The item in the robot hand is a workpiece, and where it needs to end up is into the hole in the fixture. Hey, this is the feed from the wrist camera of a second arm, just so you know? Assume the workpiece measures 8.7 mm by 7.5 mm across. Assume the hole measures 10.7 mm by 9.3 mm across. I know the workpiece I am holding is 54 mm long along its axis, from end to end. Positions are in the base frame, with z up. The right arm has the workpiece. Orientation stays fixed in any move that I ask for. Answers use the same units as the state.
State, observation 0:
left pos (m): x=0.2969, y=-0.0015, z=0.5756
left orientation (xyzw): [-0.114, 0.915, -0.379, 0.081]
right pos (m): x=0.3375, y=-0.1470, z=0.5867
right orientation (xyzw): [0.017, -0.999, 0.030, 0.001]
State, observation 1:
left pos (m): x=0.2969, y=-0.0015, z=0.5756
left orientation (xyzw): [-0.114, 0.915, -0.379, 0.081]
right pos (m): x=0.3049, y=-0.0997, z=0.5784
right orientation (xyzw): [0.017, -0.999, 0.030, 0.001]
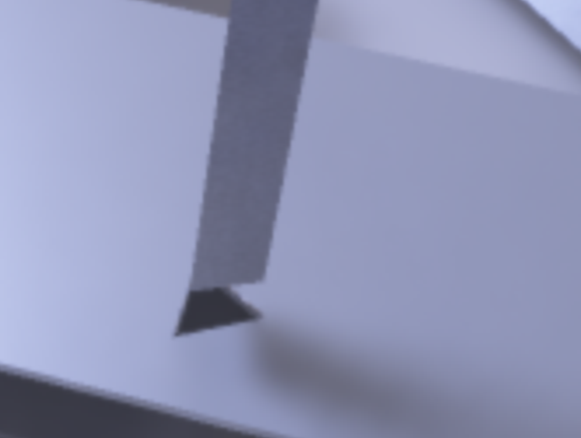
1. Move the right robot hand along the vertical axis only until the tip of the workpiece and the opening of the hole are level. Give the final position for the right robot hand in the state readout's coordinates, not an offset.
x=0.3049, y=-0.0997, z=0.5705
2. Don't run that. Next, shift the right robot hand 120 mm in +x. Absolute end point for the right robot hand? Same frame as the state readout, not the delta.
x=0.4249, y=-0.0997, z=0.5784
